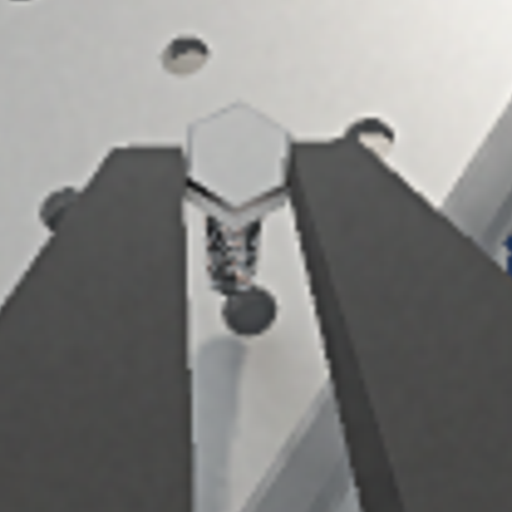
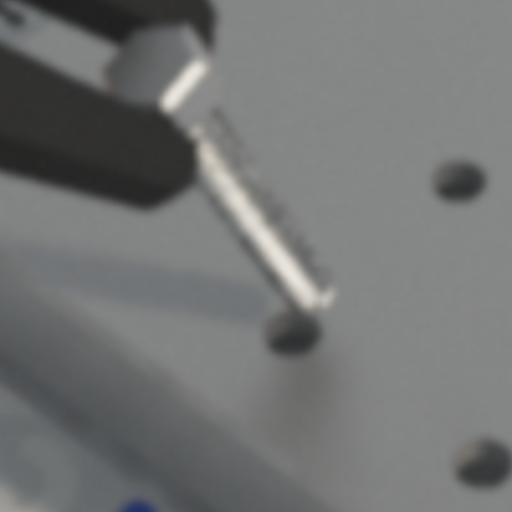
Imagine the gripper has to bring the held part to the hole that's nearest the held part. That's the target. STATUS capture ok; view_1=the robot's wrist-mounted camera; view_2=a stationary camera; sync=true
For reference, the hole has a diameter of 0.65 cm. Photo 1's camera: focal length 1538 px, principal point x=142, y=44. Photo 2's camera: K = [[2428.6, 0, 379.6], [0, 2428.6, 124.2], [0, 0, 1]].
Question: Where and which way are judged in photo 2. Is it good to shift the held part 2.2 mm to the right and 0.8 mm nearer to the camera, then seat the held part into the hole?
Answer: Not yet. That move goes the wrong way. Swing the held part's back end 17° to the right and 7° further from the camera, pivoting on its tip. Shift the held part 2.2 mm to the left and 0.8 mm nearer to the camera. Then guide it straight in.
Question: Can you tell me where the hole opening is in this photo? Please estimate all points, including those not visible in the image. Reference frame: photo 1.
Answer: x=249, y=310
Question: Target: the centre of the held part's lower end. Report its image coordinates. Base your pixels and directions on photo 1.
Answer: x=230, y=272
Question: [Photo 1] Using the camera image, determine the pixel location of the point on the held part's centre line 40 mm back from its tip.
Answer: x=237, y=169
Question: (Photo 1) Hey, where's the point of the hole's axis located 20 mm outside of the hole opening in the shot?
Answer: x=219, y=225
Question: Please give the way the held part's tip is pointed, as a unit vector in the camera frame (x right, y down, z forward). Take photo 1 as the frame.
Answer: [0.04, 0.37, 0.93]
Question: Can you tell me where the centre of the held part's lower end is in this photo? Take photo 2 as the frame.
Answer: x=308, y=291
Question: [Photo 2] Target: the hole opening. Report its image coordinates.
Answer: x=292, y=333
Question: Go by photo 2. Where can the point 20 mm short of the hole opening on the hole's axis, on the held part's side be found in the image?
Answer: x=279, y=213
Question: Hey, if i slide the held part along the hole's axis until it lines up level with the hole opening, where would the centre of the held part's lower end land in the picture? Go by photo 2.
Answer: x=311, y=325
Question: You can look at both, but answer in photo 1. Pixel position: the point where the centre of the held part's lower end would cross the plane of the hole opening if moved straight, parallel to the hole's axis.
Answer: x=238, y=296
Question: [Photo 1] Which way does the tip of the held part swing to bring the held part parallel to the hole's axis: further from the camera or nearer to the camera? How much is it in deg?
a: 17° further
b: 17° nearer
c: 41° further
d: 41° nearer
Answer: b
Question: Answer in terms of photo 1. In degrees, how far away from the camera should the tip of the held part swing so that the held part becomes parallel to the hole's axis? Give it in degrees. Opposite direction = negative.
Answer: -17
